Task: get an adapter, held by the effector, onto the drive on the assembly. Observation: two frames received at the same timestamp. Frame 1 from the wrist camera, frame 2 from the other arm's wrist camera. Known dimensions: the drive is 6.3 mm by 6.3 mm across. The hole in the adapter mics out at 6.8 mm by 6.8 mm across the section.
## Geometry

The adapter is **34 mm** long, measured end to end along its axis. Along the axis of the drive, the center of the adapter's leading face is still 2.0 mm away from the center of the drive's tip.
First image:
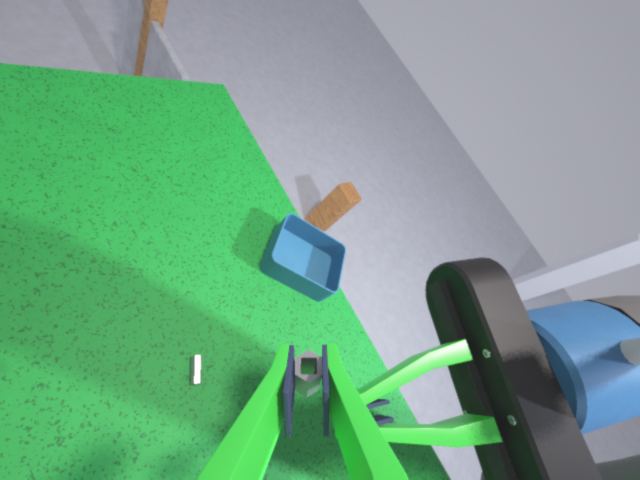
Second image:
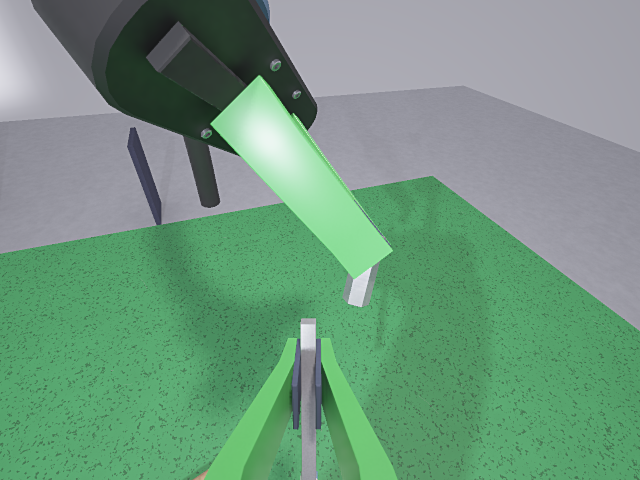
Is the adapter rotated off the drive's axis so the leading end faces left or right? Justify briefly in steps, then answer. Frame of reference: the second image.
Leading end at (355, 301)
10 mm back along its center line: (360, 282)
If it were straight, that would be at (355, 281)
The difference has a component of 4.4 px right
At about 2.11 px/mm, that's 4.4 / 2.11 = 2.1 mm
Its rear end leans asin(2.1 / 10) = 12° that way, so its leading end points left
=> left
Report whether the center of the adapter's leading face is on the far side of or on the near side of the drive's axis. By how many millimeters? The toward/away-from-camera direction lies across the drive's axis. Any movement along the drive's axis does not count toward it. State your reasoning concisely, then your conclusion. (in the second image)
Leading end at (355, 301), drive at (308, 321)
Gap along the axis ≈ 2.0 mm
Pushed straight on, it lands at (355, 305)
Its miss has a component of 16.3 px to the far side
Scale that way ≈ 0.78 px/mm
Offset = 16.3 / 0.78 = 20.9 mm
=> far side, 20.9 mm
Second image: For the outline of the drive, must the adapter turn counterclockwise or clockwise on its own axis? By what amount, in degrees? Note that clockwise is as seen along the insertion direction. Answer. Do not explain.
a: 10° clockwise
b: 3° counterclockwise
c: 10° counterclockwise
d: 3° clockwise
c
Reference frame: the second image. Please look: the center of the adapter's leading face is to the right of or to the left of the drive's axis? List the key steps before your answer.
Leading end at (355, 301), drive at (308, 321)
Gap along the axis ≈ 2.0 mm
Pushed straight on, it lands at (355, 305)
Its miss has a component of 46.6 px right
Scale that way ≈ 2.22 px/mm
Offset = 46.6 / 2.22 = 21.0 mm
=> right
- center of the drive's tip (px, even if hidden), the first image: (355, 423)
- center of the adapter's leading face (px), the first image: (306, 383)
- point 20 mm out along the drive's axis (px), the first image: (361, 429)
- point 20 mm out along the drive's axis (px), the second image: (308, 274)
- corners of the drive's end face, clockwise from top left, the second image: (301, 318), (316, 318), (315, 324), (300, 324)
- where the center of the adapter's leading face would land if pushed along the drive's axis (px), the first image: (306, 383)
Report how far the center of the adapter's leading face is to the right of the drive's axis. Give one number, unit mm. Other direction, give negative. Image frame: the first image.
-23.9
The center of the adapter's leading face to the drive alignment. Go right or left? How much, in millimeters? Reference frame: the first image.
right, 23.9 mm
